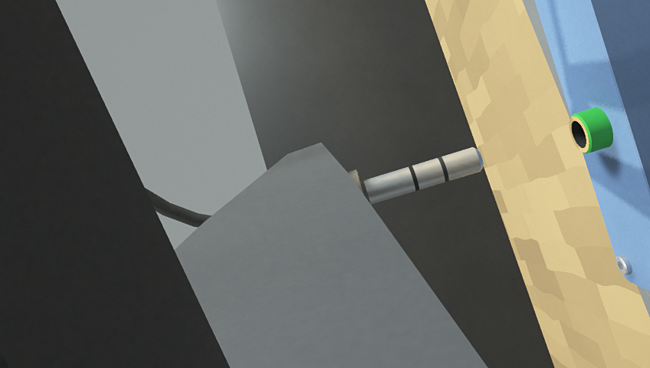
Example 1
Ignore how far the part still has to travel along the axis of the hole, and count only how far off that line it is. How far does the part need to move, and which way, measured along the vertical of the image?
1.8 mm toward the bottom

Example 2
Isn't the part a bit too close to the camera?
No

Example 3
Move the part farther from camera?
No
